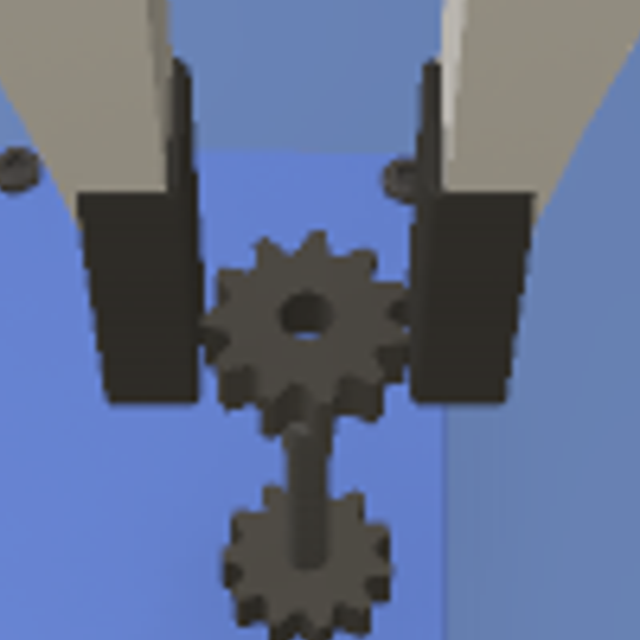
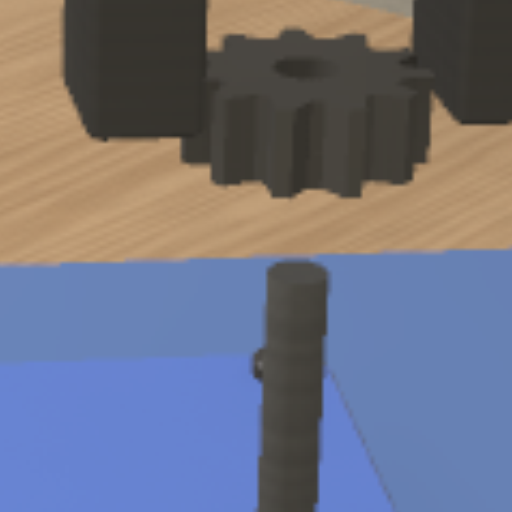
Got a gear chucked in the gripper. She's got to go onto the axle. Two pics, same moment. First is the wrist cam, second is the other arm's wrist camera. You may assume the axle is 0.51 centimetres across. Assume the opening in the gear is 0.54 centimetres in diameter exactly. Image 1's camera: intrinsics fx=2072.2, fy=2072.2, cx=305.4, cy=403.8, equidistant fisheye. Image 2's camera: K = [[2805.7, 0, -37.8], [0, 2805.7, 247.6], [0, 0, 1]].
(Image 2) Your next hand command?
It's lined up and straight, so guide it straight on.

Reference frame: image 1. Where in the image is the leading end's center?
(306, 357)

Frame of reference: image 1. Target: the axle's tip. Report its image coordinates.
(307, 412)

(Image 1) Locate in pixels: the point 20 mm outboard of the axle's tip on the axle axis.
(307, 301)

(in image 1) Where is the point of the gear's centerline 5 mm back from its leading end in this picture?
(306, 328)

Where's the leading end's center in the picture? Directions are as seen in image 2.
(302, 154)

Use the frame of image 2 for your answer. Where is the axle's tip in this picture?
(298, 272)

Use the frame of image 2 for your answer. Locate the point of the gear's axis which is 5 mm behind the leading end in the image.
(305, 95)

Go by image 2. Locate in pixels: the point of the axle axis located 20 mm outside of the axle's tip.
(308, 41)

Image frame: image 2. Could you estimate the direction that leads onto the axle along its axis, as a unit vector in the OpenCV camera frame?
[0.00, 0.92, 0.39]

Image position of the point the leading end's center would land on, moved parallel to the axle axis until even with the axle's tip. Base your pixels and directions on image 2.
(297, 272)

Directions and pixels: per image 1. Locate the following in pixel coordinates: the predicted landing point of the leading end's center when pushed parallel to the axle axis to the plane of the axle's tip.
(306, 412)

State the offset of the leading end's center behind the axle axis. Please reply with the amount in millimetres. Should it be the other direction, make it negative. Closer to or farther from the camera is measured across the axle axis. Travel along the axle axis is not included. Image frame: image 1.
0

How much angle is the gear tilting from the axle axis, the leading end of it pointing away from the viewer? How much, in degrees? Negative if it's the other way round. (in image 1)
0
